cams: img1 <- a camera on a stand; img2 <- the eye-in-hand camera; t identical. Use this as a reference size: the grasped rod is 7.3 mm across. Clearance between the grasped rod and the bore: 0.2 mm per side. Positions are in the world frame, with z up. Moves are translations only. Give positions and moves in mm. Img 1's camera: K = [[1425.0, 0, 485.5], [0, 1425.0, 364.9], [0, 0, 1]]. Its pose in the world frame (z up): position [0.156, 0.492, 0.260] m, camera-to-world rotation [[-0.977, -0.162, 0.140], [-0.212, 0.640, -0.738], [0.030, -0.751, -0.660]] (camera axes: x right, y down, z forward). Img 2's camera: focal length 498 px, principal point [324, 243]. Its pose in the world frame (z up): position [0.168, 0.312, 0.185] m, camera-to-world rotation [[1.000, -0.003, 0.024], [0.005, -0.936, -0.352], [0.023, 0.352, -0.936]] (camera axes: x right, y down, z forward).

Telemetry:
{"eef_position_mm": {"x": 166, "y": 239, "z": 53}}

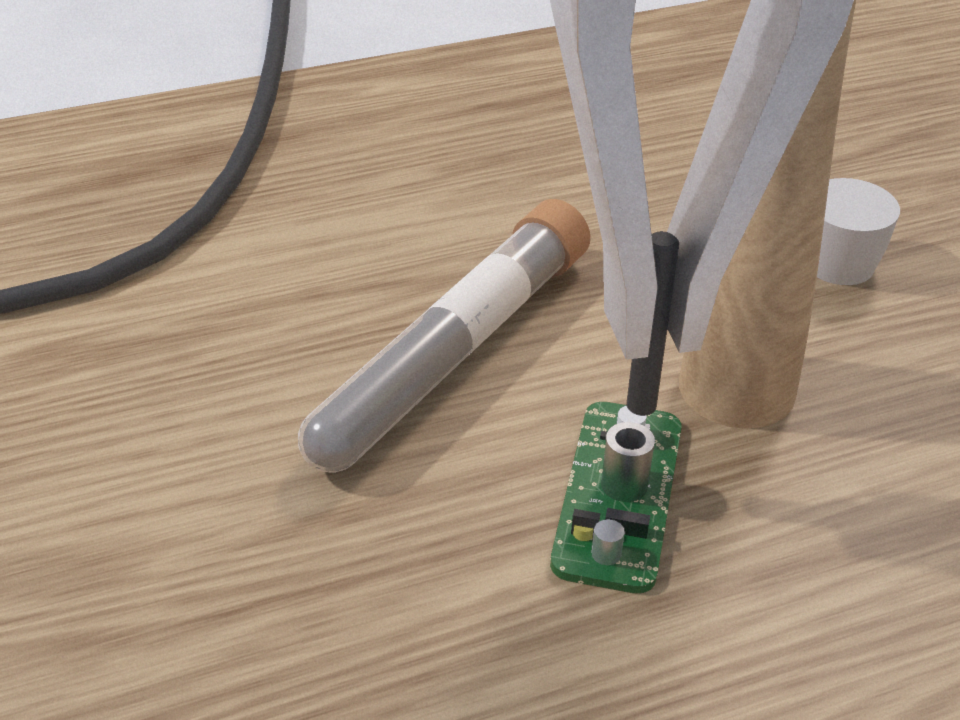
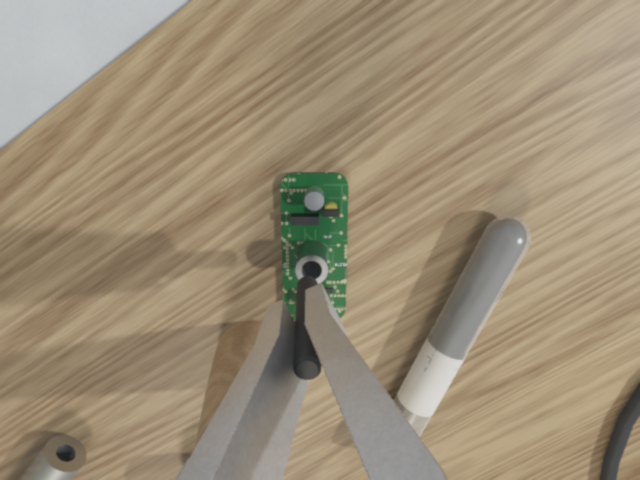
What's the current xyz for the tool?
{"x": 166, "y": 239, "z": 53}
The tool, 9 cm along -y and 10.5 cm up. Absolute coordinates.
{"x": 166, "y": 149, "z": 158}
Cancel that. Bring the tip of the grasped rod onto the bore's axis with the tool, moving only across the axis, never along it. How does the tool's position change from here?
{"x": 1, "y": 1, "z": 0}
